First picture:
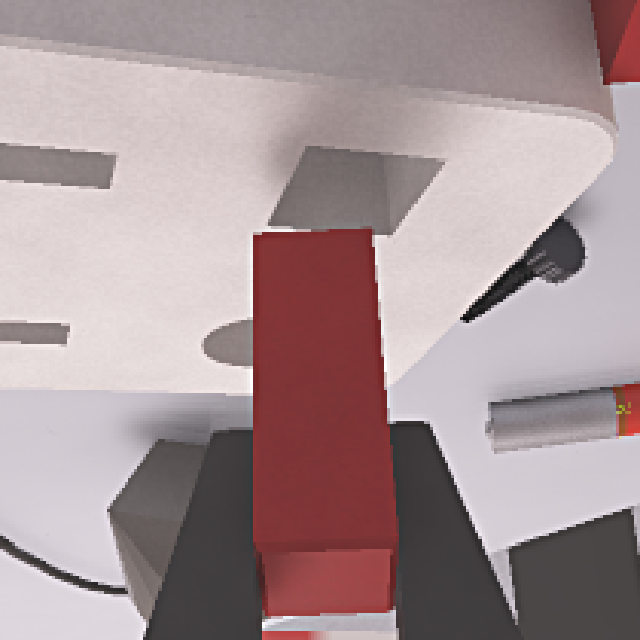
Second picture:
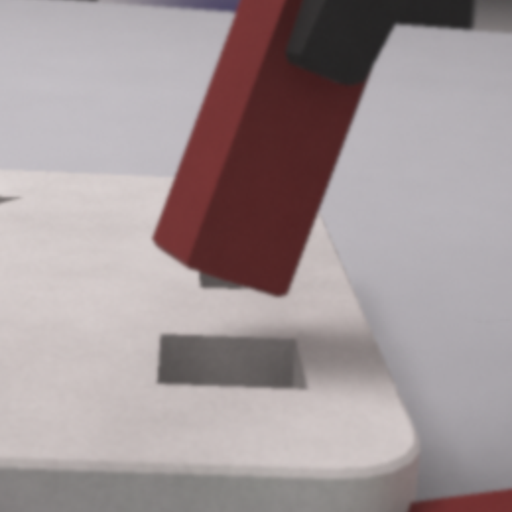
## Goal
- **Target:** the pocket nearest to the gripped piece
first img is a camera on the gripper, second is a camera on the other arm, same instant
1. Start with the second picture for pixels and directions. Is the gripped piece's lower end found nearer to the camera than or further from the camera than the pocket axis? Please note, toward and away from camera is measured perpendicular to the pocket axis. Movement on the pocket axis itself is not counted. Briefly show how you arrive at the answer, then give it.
The second picture: leading end at (215, 271), pocket at (230, 360)
The first picture: leading end at (314, 271), pocket at (353, 194)
Let g be the gap along the axis, d the offset away from the second picture's camera, and s the offset to the right in the second picture
s ≈ -2.7 mm
In the second picture it looks 12.3 mm out along the axis: 0.94 g + 0.35 d = 12.3
In the first picture it looks -6.5 mm across the axis (right is positive): -0.9 d + 0.44 s = -6.5
Solving: g = 10.9 mm, d = 5.9 mm
Final answer: Further
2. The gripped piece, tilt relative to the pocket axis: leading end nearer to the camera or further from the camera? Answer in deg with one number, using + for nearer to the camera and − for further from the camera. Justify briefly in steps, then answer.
If it were straight, the gripped piece would be seen about 74° from end-on
It's seen about 84° from end-on
Its rear end leans 84 - 74 = 10° further from the camera, so its leading end points nearer to the camera
Final answer: +10
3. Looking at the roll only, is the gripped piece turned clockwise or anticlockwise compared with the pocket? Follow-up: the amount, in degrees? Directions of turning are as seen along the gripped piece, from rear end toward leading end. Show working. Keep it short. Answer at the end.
Across its leading end, its midline runs from (171, 257) to (258, 285)
Matched to the pocket, that would run from (169, 254) to (262, 288)
So it's rolled about 18° anticlockwise
Final answer: 18° anticlockwise
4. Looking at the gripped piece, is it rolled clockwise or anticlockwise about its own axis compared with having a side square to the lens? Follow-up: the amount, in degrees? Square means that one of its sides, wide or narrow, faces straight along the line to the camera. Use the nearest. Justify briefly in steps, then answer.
Across its leading end, its midline runs from (171, 257) to (258, 285)
Square to the camera, that would run from (169, 254) to (262, 289)
So it's rolled about 24° anticlockwise
Final answer: 24° anticlockwise
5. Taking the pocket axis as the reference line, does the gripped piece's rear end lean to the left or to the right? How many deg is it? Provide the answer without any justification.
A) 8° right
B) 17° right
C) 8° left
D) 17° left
B
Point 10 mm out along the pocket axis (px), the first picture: (360, 259)
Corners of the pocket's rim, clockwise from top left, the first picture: (307, 145), (447, 160), (392, 235), (266, 225)
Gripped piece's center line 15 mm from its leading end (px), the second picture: (252, 173)
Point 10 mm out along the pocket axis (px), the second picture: (234, 291)
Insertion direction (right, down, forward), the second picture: [-0.05, 0.98, 0.21]
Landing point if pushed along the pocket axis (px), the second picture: (212, 344)
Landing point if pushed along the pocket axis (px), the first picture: (306, 200)
